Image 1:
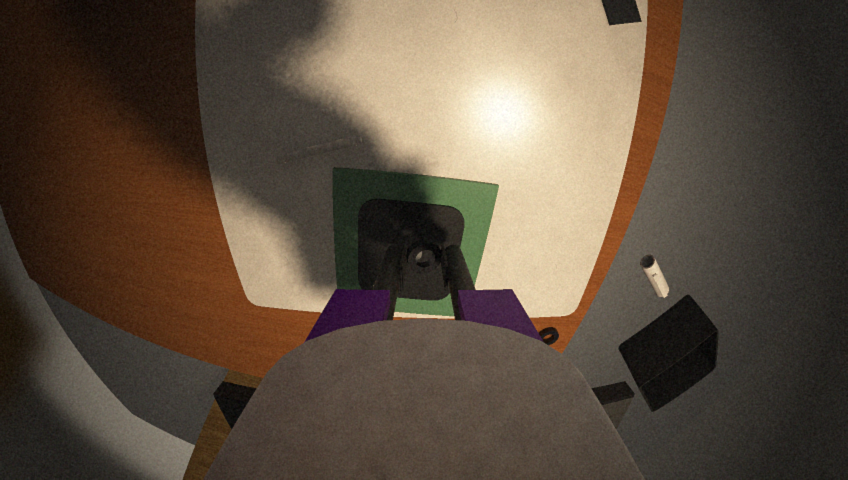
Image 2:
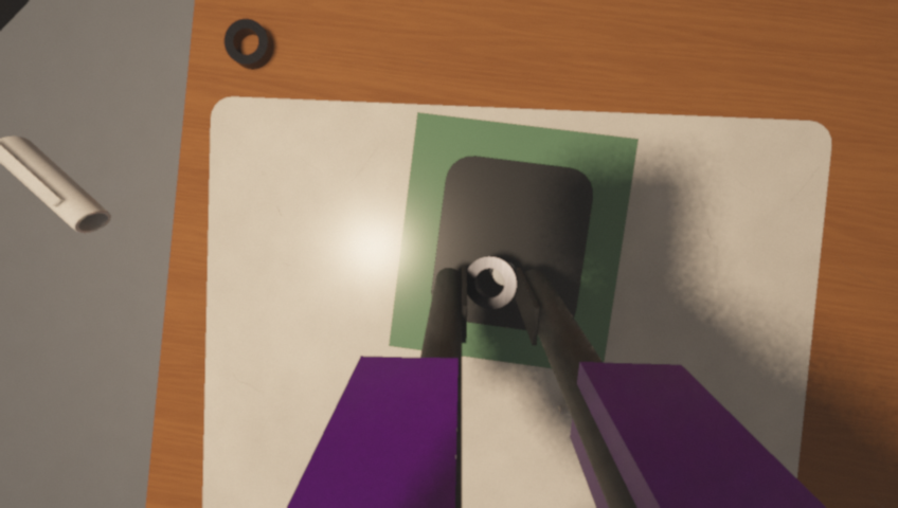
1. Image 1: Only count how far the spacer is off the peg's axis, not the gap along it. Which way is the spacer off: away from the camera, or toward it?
toward
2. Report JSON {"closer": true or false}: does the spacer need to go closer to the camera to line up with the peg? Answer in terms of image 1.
{"closer": false}
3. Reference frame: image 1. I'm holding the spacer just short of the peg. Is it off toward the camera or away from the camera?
It's off toward the camera.
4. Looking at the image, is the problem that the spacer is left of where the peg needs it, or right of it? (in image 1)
It's right of it.
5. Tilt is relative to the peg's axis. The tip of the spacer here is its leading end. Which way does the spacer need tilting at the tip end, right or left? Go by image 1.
Right
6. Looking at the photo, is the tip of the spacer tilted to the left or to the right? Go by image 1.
To the left.
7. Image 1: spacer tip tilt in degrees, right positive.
-15.6
